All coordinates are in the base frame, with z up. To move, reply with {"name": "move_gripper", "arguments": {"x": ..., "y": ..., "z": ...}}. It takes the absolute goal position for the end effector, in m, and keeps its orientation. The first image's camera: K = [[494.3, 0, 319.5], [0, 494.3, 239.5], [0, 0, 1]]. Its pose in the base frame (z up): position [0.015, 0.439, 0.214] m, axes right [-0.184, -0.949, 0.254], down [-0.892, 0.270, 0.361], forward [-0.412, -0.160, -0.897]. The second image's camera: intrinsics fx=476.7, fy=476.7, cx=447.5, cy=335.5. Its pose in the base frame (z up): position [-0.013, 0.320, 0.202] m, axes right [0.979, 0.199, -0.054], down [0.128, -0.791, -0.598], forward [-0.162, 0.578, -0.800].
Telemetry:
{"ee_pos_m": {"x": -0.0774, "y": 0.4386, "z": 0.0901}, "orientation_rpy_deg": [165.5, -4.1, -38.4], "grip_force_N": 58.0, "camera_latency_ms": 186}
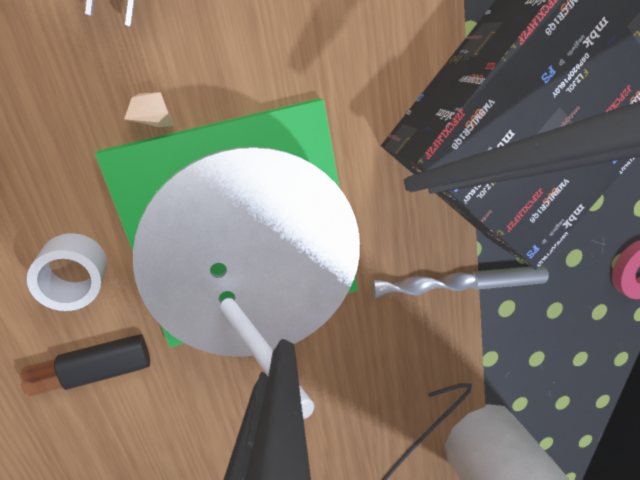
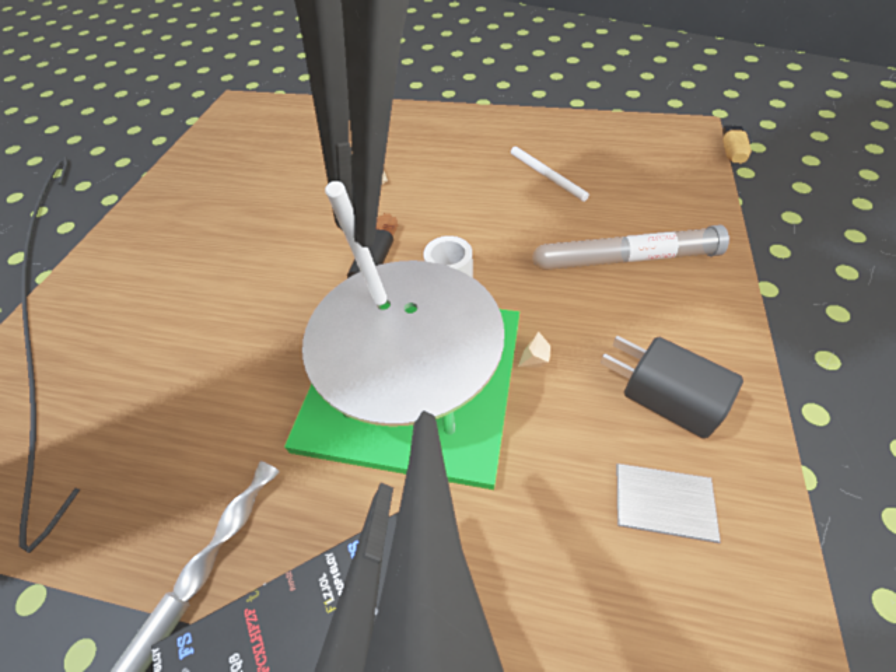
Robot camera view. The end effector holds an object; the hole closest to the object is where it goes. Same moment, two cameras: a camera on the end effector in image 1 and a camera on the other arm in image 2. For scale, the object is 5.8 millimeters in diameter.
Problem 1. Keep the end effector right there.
{"name": "move_gripper", "arguments": {"x": -0.0774, "y": 0.4386, "z": 0.0901}}
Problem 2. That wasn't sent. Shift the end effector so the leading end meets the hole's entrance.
{"name": "move_gripper", "arguments": {"x": -0.0762, "y": 0.4382, "z": 0.0870}}
